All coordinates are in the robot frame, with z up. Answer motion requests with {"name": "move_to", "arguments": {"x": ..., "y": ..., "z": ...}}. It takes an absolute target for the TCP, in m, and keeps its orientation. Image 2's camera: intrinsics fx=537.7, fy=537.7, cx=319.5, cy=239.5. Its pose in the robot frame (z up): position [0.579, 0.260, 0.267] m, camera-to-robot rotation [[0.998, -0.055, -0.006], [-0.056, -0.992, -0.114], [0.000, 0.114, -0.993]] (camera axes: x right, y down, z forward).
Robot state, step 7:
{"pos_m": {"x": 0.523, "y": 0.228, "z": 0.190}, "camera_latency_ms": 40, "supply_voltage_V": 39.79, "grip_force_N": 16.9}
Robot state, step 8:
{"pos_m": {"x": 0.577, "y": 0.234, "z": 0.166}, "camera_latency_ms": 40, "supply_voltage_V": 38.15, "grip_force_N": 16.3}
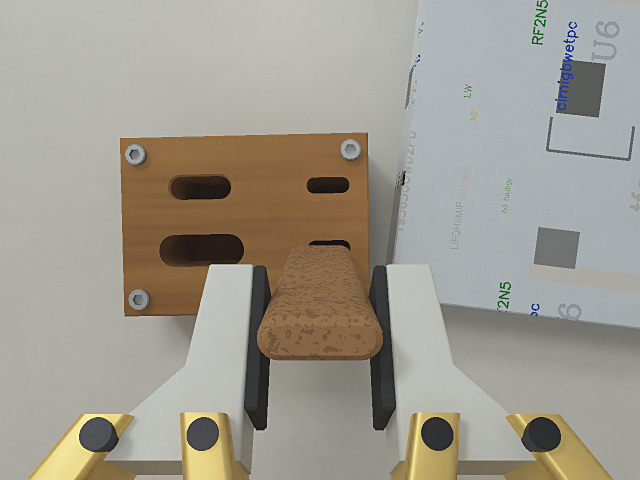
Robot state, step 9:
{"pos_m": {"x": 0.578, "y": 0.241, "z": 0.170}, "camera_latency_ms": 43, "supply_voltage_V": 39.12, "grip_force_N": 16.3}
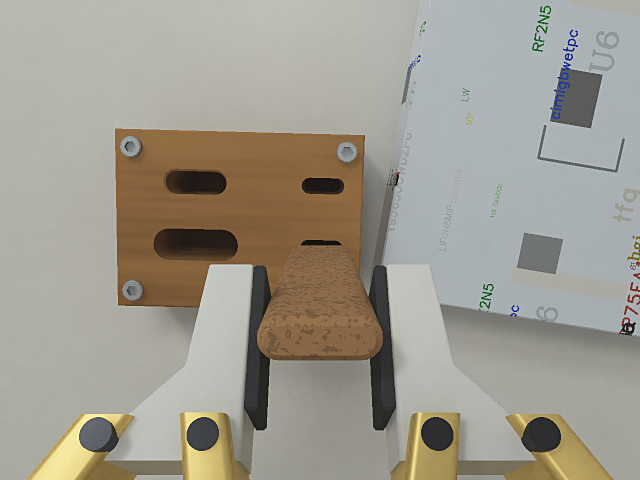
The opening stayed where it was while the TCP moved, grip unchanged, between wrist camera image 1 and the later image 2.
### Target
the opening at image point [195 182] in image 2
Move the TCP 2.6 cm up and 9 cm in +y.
{"name": "move_to", "arguments": {"x": 0.578, "y": 0.331, "z": 0.196}}

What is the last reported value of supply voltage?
39.12 V

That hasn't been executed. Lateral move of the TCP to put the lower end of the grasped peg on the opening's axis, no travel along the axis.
{"name": "move_to", "arguments": {"x": 0.541, "y": 0.265, "z": 0.170}}
